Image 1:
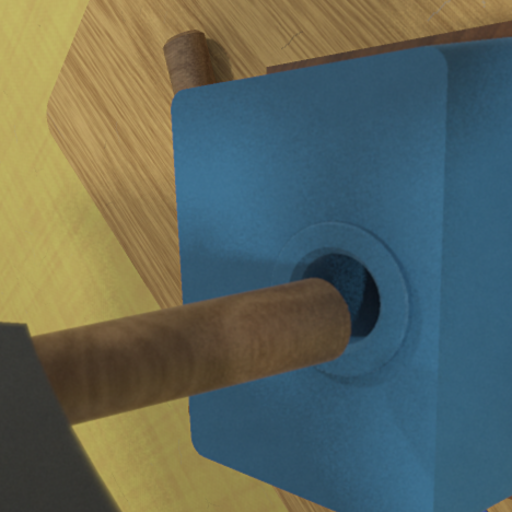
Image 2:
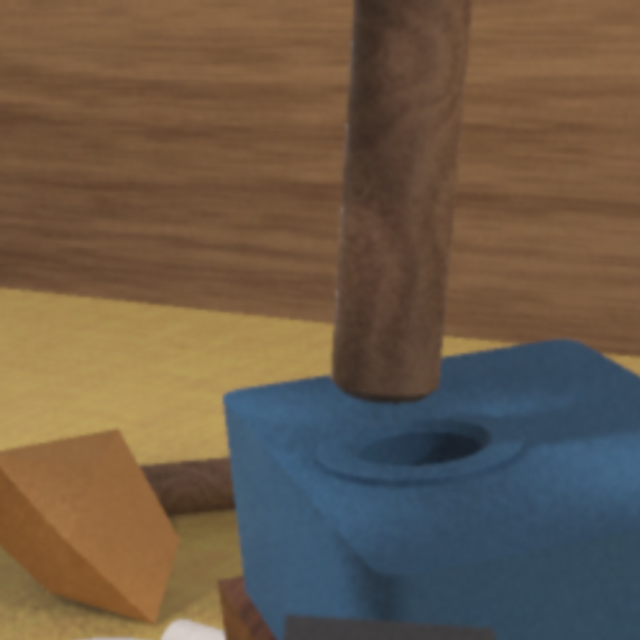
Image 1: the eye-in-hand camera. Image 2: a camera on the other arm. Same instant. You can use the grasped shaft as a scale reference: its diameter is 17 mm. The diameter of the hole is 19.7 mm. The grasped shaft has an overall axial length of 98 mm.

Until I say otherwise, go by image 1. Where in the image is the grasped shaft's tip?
(324, 318)
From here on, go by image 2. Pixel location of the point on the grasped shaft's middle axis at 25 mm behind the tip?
(396, 229)
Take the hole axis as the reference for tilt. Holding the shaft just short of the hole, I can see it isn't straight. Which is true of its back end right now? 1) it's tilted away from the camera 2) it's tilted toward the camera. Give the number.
1
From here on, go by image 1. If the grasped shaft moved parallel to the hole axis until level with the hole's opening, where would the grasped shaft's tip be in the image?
(353, 309)
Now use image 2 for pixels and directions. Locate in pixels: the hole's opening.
(419, 441)
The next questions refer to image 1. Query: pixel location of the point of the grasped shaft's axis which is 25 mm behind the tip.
(219, 342)
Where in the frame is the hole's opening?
(332, 301)
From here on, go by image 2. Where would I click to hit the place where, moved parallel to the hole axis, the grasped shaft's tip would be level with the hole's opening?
(387, 444)
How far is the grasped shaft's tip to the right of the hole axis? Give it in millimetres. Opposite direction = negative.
-5
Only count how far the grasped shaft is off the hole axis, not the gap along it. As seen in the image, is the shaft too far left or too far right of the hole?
Too far left
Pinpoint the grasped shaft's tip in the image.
(384, 392)
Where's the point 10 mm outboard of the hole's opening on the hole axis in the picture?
(415, 380)
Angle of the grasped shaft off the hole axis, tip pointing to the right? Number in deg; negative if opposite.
-8
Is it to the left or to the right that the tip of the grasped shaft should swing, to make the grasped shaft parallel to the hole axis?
Right
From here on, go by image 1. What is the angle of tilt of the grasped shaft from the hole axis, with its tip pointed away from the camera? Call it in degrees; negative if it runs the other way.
-8
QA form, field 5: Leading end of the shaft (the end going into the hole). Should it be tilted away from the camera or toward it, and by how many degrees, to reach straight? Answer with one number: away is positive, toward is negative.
8°
